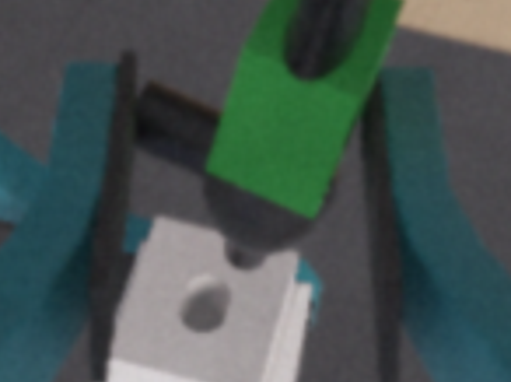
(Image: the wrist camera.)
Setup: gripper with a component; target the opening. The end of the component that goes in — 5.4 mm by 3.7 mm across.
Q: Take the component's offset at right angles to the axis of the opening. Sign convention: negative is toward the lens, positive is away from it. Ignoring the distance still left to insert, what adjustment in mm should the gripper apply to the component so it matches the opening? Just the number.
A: -1.6

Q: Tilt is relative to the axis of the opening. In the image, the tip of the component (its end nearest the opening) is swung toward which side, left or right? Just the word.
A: left

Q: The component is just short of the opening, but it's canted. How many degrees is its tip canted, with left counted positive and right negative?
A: +6°

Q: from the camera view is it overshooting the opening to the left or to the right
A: to the right

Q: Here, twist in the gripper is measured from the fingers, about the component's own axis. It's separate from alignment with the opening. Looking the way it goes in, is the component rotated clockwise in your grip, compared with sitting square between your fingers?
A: Yes

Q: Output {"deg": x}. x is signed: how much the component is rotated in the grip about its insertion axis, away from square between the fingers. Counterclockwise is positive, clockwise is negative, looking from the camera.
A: {"deg": -22}

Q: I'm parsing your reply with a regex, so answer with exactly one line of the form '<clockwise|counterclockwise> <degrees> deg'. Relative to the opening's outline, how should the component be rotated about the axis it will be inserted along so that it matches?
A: counterclockwise 8 deg
